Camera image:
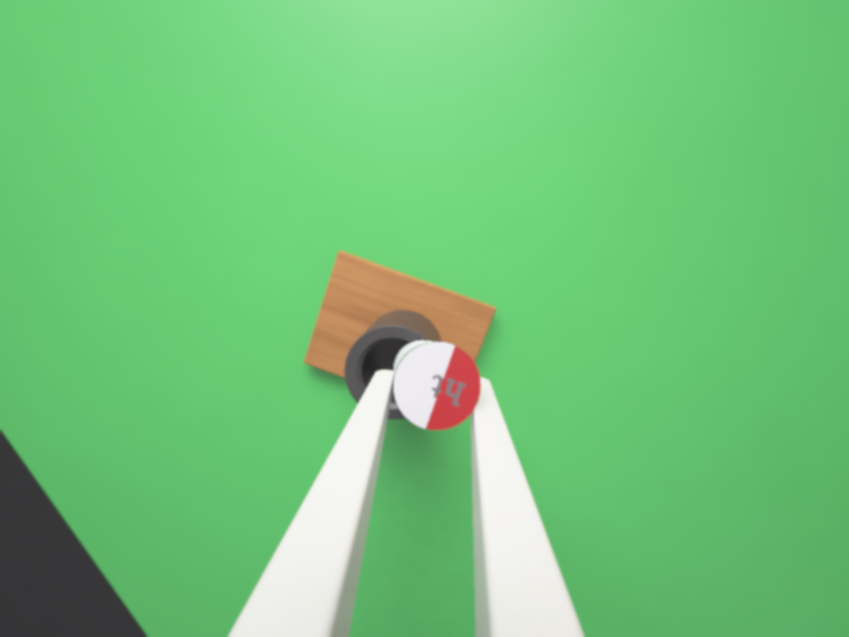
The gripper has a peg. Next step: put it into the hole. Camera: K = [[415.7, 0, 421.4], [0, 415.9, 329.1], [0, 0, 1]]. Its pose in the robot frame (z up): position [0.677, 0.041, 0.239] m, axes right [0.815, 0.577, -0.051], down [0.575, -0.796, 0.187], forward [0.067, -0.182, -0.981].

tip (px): (422, 368)

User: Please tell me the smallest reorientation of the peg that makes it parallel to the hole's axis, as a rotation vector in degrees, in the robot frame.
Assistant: [14, 1, 0]

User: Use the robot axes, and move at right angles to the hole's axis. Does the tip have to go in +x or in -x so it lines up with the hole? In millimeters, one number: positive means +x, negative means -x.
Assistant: -8.8

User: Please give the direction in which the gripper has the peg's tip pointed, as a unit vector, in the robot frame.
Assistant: [0.02, -0.24, -0.97]
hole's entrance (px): (392, 373)
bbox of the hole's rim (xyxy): [360, 341, 425, 404]

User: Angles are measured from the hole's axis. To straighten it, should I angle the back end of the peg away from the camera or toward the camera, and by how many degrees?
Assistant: Away from the camera, 13 degrees

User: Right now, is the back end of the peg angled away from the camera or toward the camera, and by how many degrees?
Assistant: Toward the camera, 13 degrees

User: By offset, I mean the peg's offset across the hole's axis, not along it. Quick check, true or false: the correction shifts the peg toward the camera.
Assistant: False

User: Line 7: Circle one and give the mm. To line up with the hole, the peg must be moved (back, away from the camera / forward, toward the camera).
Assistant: Back, away from the camera, 7.2 mm
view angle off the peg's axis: 6°

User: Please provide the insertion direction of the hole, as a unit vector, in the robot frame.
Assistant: [0.00, 0.00, -1.00]
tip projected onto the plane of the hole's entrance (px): (422, 366)
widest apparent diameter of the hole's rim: 65 px
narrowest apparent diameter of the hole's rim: 62 px

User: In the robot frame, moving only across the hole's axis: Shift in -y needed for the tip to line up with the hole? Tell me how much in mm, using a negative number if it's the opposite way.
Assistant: 10.6
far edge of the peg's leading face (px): (414, 396)
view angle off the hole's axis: 18°

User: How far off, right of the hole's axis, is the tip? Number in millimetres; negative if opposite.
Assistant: 11.7

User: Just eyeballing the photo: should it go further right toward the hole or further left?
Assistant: It should go further left.
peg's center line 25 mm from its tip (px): (426, 373)

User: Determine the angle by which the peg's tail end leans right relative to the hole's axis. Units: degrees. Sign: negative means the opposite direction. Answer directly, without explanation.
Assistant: 3

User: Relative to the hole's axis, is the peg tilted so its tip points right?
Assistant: no
